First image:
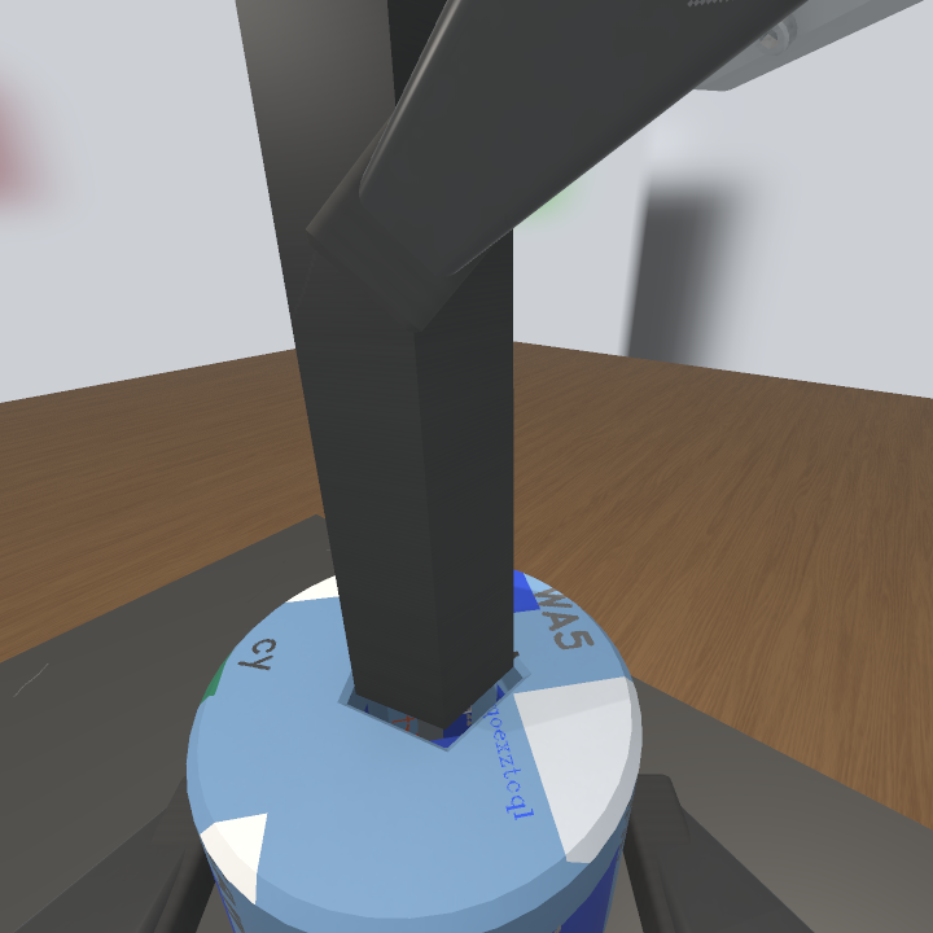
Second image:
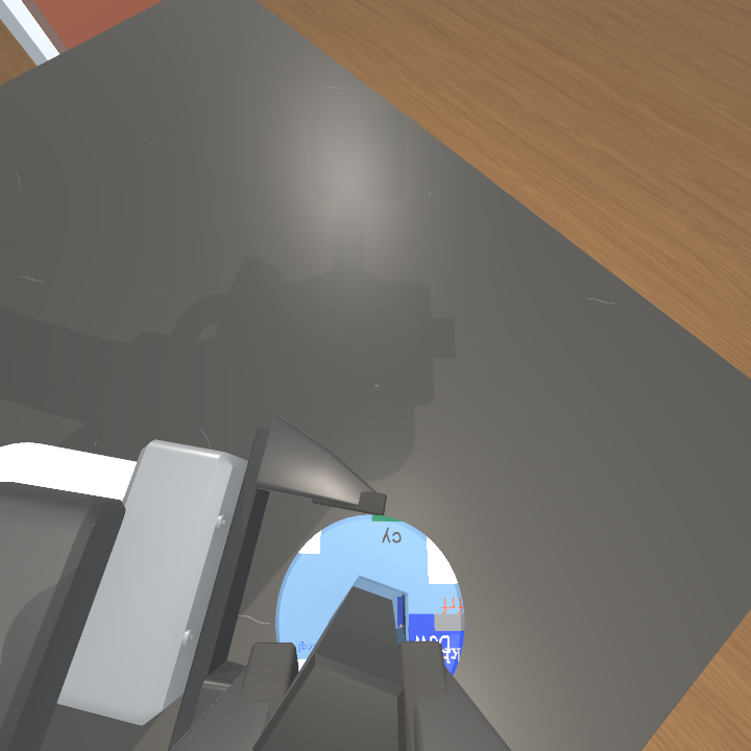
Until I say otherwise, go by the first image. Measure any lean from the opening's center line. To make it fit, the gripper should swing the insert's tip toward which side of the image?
Left
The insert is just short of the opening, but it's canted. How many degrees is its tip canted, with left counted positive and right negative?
-2°
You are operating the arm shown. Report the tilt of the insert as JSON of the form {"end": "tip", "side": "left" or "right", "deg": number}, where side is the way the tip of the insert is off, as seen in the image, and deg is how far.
{"end": "tip", "side": "right", "deg": 2}
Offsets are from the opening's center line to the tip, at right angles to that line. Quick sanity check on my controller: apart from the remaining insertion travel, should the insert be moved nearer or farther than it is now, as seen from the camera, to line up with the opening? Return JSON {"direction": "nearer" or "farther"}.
{"direction": "farther"}
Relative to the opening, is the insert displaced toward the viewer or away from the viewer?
Toward the viewer
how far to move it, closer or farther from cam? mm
farther, 2.5 mm
